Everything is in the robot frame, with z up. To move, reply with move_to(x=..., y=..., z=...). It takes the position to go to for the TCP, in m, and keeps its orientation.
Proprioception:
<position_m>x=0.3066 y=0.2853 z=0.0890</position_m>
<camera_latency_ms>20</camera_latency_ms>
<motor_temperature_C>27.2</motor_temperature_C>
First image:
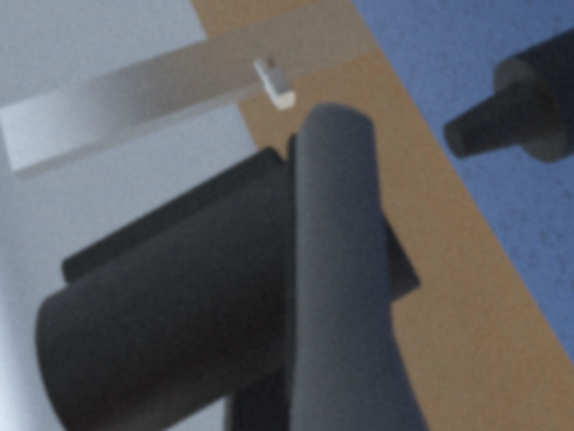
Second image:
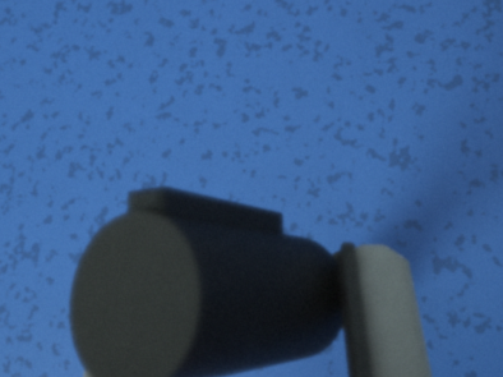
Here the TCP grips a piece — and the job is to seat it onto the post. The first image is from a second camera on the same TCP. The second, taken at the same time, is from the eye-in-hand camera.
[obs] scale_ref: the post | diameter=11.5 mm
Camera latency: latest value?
20 ms
